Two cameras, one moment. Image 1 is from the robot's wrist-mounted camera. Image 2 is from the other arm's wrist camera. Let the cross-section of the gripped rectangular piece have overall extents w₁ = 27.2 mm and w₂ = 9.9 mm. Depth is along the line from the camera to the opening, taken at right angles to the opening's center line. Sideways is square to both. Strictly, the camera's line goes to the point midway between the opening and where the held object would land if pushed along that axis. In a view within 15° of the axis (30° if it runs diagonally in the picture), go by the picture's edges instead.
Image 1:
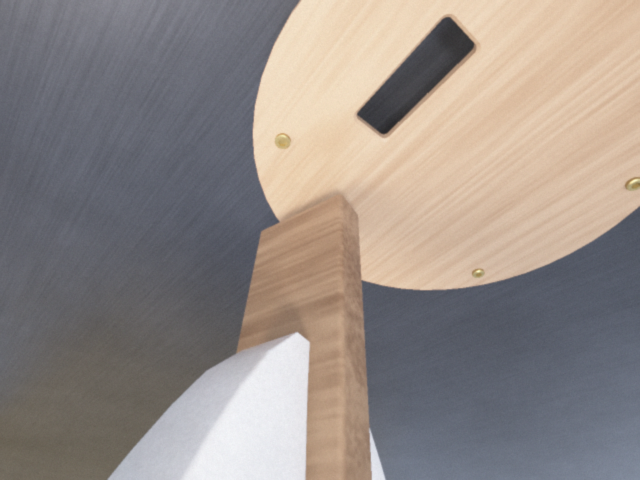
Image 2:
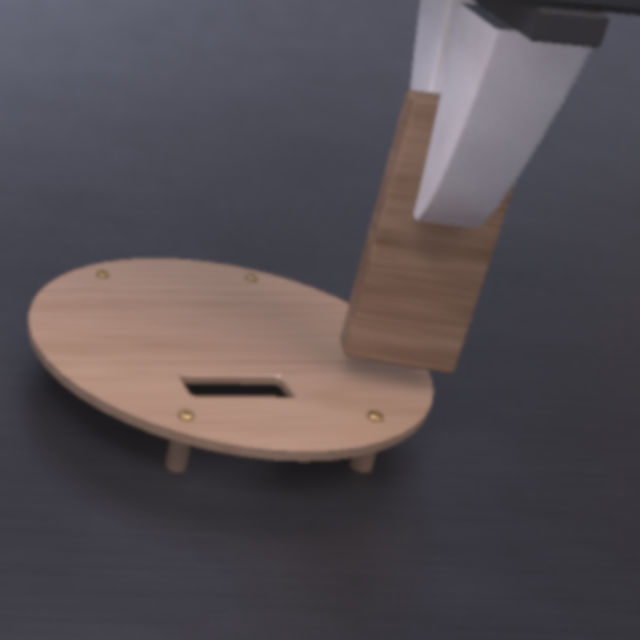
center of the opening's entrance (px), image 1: [412, 85]
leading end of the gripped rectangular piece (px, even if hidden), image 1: [308, 222]
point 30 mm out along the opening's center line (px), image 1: [438, 161]
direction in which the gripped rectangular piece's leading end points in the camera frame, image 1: [0.04, -0.72, 0.70]
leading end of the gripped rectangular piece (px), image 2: [394, 357]
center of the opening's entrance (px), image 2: [237, 385]
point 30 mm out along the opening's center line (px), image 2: [260, 280]
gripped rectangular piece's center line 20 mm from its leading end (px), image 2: [415, 289]
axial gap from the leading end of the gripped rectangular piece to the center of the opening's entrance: 6.8 mm
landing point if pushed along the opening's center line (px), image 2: [388, 380]
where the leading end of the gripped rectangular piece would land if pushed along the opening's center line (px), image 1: [309, 206]
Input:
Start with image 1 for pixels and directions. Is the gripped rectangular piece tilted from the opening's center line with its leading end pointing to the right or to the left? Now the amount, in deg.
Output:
0°
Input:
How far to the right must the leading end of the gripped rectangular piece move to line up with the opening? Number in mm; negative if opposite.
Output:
27.7
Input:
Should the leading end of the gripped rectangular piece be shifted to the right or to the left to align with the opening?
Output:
right
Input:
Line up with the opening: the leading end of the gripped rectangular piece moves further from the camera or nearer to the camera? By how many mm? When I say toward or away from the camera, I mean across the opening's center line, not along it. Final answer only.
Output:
33.1 mm nearer
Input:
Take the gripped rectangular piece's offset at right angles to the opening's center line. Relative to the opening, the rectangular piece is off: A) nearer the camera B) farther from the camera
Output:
B
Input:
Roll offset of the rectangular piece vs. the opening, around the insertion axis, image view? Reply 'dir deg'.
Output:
cw 19
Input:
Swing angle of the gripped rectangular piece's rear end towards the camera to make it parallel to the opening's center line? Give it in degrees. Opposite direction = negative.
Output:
1
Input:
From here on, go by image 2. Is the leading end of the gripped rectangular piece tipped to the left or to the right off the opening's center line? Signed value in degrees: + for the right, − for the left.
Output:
0
